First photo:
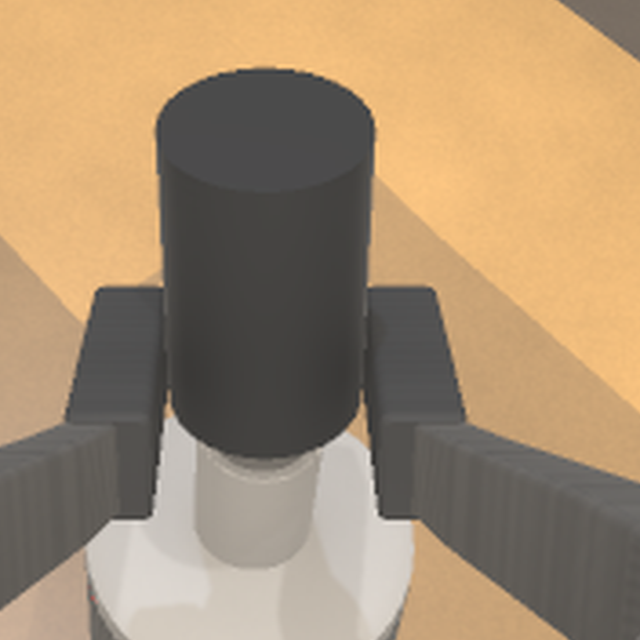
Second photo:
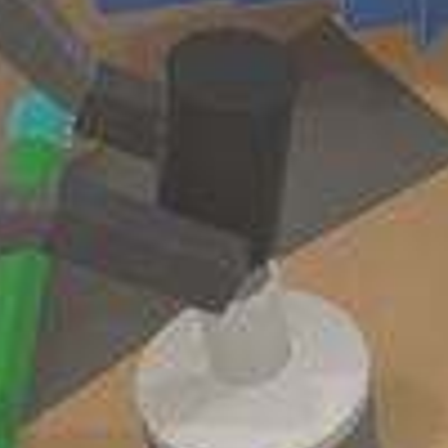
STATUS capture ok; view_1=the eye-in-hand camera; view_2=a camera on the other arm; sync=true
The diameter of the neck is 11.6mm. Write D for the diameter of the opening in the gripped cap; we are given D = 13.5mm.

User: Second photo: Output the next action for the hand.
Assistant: Swing the gripped cap's upper end 12° to the left, pivoting on its lower end. Shift the gripped cap 1.5 mm to the right. Then push it straight on.
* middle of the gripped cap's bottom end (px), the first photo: [265, 392]
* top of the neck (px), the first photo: [261, 426]
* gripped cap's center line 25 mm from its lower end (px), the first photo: [265, 153]
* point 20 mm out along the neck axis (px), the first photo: [275, 288]
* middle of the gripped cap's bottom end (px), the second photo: [215, 233]
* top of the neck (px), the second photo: [235, 274]
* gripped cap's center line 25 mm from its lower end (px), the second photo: [232, 84]
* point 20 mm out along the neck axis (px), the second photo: [215, 165]
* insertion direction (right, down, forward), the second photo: [0.02, 0.74, 0.67]
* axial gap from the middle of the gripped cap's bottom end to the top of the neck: 7.7 mm
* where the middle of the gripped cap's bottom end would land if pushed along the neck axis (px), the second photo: [223, 274]
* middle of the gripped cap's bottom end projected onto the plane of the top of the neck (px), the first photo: [260, 441]
